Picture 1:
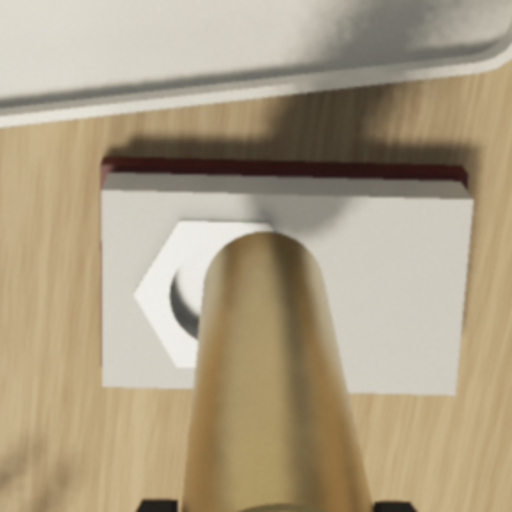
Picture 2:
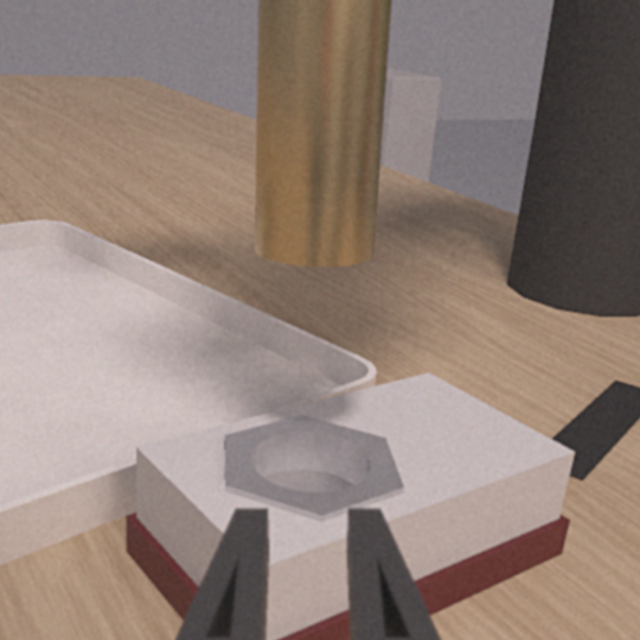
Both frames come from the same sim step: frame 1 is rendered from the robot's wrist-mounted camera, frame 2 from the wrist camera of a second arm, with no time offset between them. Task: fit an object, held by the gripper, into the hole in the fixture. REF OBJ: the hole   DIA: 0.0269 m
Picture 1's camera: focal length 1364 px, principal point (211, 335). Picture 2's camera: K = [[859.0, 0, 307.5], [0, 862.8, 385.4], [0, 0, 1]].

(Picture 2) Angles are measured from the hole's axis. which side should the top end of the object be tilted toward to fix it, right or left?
right

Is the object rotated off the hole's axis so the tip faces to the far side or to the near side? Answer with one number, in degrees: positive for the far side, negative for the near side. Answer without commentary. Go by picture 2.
-1

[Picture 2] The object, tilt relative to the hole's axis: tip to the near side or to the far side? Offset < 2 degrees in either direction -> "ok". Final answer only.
ok

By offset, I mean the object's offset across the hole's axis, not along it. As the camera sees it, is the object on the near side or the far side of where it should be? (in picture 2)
the far side

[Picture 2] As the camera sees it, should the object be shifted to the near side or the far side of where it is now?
the near side
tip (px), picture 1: (263, 290)
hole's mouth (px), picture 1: (222, 296)
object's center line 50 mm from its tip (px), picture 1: (268, 366)
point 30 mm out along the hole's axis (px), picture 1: (222, 337)
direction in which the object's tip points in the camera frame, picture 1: [0.02, -0.31, 0.95]
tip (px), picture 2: (314, 250)
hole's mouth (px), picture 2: (310, 460)
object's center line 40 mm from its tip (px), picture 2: (322, 56)
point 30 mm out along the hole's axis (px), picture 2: (321, 335)
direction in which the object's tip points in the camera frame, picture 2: [-0.04, 0.91, 0.40]
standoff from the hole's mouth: 43.0 mm
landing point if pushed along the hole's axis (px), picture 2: (300, 422)
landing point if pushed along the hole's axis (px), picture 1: (258, 236)

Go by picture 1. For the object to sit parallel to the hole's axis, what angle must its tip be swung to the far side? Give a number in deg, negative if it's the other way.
-2

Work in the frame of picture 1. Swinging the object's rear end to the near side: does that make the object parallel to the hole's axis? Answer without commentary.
no
